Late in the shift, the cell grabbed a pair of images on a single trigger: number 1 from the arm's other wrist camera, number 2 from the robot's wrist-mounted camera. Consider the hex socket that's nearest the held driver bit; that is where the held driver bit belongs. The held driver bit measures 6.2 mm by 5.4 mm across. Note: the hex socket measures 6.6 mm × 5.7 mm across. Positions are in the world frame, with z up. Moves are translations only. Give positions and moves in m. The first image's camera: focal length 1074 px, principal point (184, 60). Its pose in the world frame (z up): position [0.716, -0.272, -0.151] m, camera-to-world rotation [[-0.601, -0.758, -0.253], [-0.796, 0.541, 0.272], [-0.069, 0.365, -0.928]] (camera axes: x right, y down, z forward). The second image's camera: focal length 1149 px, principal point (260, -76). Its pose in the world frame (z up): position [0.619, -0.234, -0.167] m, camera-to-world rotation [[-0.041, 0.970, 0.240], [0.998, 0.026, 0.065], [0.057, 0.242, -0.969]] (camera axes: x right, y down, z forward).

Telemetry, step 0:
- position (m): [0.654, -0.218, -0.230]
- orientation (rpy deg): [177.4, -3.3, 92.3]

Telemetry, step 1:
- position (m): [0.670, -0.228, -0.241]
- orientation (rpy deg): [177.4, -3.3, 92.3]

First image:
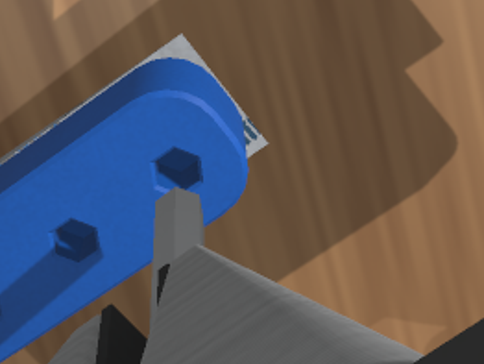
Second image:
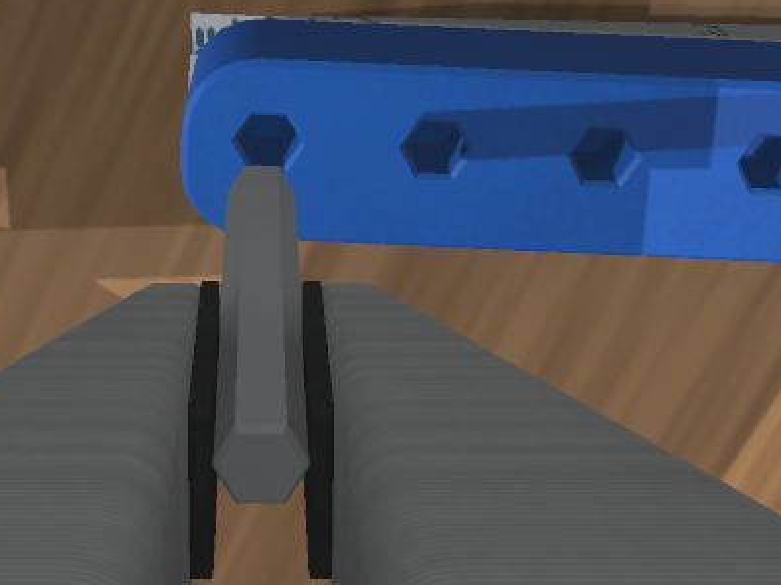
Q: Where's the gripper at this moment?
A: [0.670, -0.228, -0.241]

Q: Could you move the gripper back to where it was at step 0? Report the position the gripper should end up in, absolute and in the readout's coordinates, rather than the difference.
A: [0.654, -0.218, -0.230]

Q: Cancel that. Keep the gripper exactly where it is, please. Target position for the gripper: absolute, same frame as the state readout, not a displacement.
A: [0.670, -0.228, -0.241]

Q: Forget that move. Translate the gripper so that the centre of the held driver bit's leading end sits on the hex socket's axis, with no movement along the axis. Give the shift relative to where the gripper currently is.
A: [0.000, 0.001, 0.000]
